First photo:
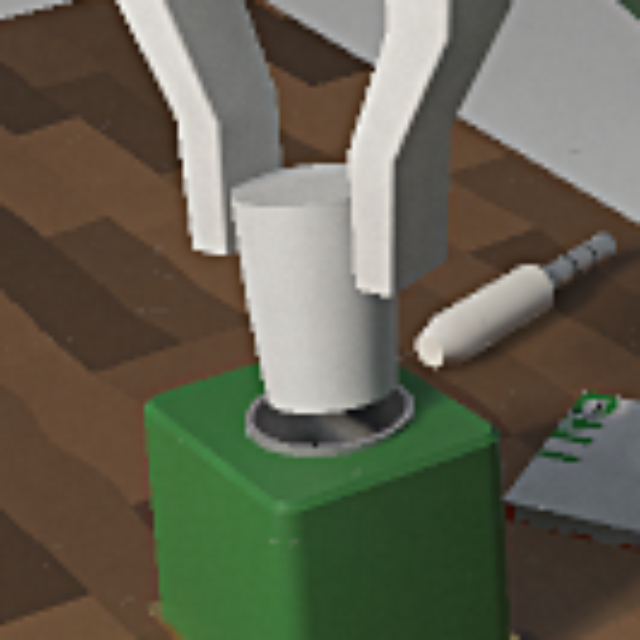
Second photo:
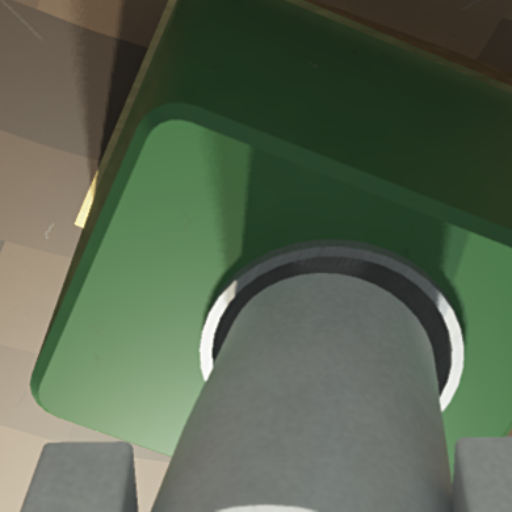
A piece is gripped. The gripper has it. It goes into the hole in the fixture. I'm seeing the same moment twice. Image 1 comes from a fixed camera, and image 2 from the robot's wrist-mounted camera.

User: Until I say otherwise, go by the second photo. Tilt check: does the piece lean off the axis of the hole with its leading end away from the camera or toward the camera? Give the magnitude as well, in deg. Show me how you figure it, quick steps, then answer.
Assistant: Leading end at (329, 365)
20 mm back along its center line: (311, 481)
If it were straight, that would be at (331, 492)
The difference has a component of 10.0 px toward the camera
At about 7.44 px/mm, that's 10.0 / 7.44 = 1.3 mm
Its back end leans asin(1.3 / 20) = 4° that way, so its leading end points away from the camera
So: away, 4 degrees
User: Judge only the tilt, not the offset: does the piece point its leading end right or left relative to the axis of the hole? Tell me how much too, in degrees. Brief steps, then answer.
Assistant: Leading end at (329, 365)
20 mm back along its center line: (311, 481)
If it were straight, that would be at (331, 492)
The difference has a component of 19.3 px left
At about 9.74 px/mm, that's 19.3 / 9.74 = 2.0 mm
Its back end leans asin(2.0 / 20) = 6° that way, so its leading end points right
So: right, 6 degrees
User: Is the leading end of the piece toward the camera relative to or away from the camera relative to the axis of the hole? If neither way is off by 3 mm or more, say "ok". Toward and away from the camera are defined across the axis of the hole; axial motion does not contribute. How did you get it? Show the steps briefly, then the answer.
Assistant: The second photo: leading end at (329, 365), hole at (331, 358)
The first photo: leading end at (332, 390), hole at (329, 410)
Let g be the gap along the axis, d the offset away from the second photo's camera, and s the offset to the right in the second photo
s ≈ -0.3 mm
In the second photo it looks 0.8 mm out along the axis: 0.63 g + 0.78 d = 0.8
In the first photo it looks 3.8 mm out along the axis: 0.9 g - 0.34 d - 0.26 s = 3.8
Solving: g = 3.5 mm, d = -1.8 mm
So: ok
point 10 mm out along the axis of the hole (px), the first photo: (326, 362)
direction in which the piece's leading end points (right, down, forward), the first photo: [0.09, 0.99, 0.13]
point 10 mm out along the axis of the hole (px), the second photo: (332, 414)
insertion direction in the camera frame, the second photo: [0.02, -0.40, 0.92]
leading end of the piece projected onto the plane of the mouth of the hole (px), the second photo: (328, 346)
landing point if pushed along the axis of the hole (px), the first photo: (334, 406)
